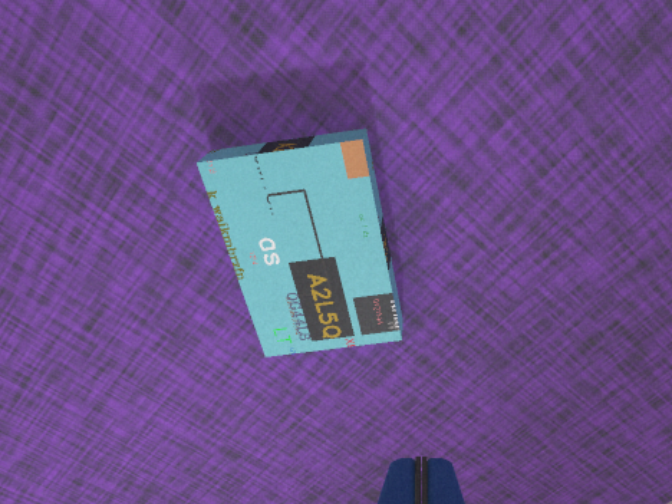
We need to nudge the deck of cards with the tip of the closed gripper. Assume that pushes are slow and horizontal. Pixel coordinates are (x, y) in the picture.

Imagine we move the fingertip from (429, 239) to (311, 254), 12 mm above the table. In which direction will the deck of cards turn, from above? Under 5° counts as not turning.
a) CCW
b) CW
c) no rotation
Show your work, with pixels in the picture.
In the picture, it goes mostly left.
The center of mass is at (312, 251).
The push's line passes through the center of mass.
Pushing left, through the center of mass, slides it with almost no turn.
Answer: c
